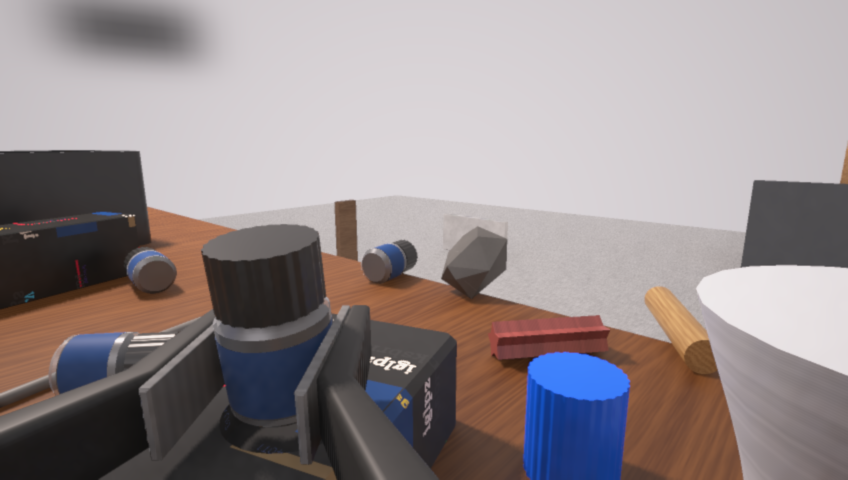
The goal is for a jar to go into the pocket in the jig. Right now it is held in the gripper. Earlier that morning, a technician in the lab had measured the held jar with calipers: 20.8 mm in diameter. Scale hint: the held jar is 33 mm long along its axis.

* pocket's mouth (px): (293, 408)
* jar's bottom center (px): (287, 397)
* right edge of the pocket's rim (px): (361, 396)
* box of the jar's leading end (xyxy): [243, 372, 329, 427]
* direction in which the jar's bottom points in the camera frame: [0.04, 0.95, 0.32]
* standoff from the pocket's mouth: 2.6 mm
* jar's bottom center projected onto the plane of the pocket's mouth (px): (288, 409)
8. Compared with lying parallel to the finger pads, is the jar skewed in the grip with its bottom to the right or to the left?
right
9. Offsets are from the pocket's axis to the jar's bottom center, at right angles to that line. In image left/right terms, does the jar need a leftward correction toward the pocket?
No
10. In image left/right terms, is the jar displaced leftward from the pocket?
Yes
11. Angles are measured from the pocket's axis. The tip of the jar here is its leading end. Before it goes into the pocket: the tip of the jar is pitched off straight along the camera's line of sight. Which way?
Away from the lens
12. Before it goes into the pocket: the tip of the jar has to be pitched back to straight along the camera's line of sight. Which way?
Toward the lens
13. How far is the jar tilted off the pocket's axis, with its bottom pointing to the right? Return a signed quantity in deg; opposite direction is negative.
4.0
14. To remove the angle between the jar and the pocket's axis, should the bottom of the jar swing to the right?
no
